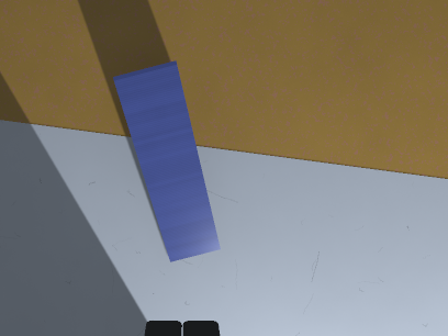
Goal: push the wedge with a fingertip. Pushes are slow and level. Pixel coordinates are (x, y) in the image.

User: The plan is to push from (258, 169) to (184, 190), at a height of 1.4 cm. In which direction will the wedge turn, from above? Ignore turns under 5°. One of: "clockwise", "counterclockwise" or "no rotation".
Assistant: clockwise
